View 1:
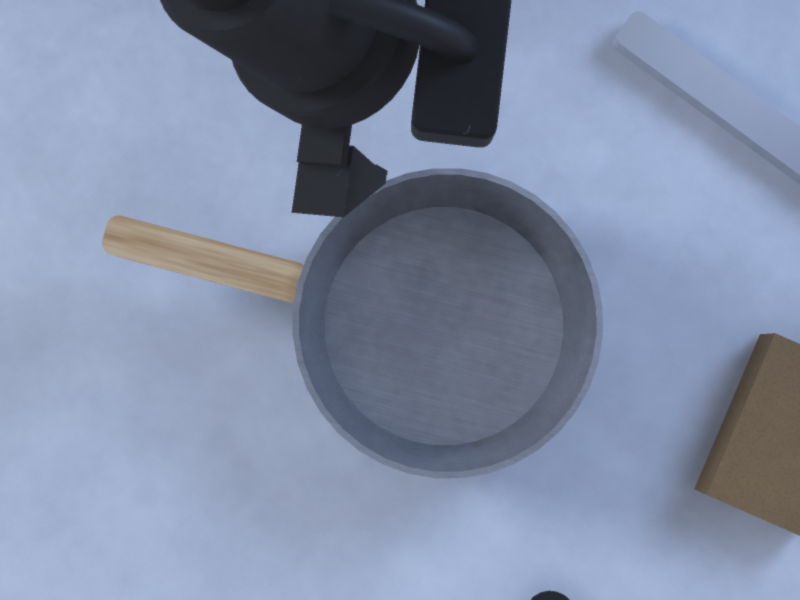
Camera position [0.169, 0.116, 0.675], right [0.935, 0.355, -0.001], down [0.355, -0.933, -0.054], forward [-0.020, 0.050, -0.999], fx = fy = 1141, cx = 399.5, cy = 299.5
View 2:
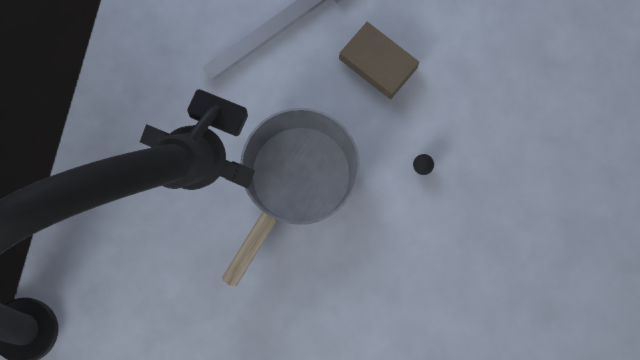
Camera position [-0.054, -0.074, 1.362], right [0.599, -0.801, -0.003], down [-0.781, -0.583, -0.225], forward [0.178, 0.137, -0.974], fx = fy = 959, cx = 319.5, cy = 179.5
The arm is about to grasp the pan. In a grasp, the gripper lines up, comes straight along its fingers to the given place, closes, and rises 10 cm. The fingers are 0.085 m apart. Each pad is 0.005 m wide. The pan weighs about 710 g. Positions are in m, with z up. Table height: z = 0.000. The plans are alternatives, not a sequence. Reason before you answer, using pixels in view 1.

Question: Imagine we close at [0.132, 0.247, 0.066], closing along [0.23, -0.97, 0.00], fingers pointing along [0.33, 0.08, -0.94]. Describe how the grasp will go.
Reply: Open fingertips: [414, 188] and [435, 33]
Their height above the table: 0.066 m
Way in: clear.
Between the pads: nothing. They close 0.006 m short of it.
Answer: The fingers miss it, and close on air.

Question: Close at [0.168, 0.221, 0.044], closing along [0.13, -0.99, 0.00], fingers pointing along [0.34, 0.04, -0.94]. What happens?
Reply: Open fingertips: [450, 259] and [485, 112]
Their height above the table: 0.044 m
Way in: clear.
The fingers overlap it by 0.018 m from their tips.
Width at the pads: 0.005 m
Once gripped, the pads press on it about 10° from head-on.
Weight: about 710 g
Center of mass: [434, 321]
That's more twist than the pads can resist.
Answer: It swings in the fingers, since they grip too far from its center of mass.
